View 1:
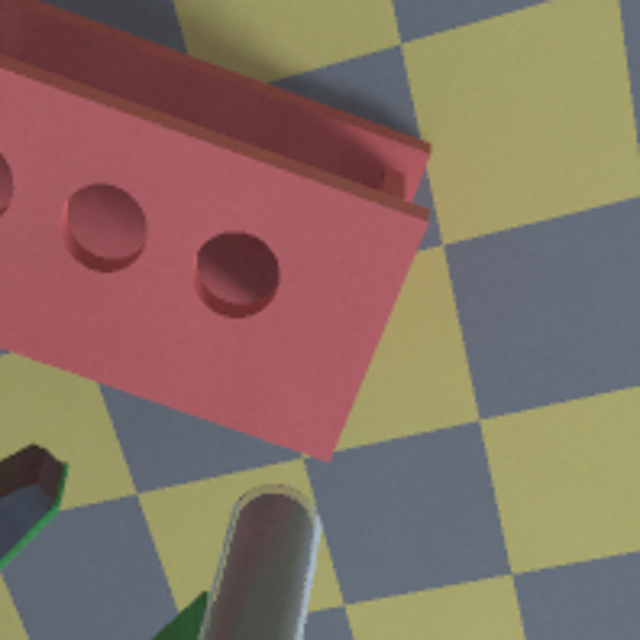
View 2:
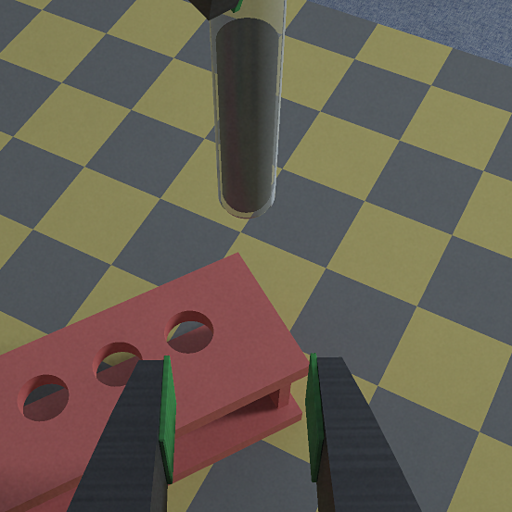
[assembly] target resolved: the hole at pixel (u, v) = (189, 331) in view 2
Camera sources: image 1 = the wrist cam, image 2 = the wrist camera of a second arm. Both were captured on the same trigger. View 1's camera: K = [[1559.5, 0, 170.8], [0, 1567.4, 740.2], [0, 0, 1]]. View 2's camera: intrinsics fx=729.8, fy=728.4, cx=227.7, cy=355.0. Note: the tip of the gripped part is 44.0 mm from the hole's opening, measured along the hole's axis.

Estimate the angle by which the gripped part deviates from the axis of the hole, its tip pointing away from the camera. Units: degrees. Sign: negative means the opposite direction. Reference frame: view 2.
2
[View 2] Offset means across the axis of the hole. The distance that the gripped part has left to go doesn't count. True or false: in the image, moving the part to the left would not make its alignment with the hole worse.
True
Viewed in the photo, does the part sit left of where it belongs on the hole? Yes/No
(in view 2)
No
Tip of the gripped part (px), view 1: (276, 519)
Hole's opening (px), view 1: (235, 275)
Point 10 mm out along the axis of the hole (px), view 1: (226, 307)
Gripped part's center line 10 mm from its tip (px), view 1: (265, 572)
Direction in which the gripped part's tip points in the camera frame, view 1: [0.17, -0.62, 0.76]
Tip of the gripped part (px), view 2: (246, 198)
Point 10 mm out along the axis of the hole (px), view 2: (185, 307)
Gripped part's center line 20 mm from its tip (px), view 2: (246, 109)
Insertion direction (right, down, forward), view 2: [0.02, 0.47, 0.88]
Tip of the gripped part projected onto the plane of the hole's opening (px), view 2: (245, 329)
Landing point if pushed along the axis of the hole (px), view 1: (307, 345)
